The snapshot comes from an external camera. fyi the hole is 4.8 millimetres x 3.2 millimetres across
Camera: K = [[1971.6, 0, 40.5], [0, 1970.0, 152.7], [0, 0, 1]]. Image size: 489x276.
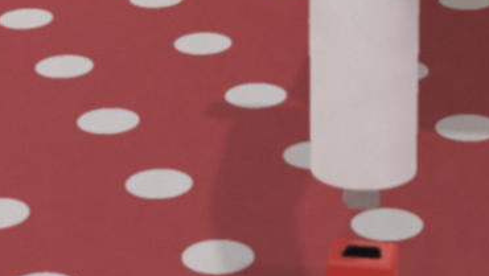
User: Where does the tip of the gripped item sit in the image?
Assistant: (363, 205)
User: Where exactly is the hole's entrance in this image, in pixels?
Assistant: (362, 251)
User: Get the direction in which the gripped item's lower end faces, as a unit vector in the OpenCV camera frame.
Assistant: [0.06, 0.91, 0.42]
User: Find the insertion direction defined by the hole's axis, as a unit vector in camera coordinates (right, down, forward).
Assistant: [0.06, 0.91, 0.42]
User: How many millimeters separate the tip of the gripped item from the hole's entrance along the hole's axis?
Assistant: 6.3 mm
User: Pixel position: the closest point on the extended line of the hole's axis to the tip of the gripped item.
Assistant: (362, 205)
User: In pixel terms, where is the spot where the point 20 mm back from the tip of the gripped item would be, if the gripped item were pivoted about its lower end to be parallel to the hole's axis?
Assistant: (363, 50)
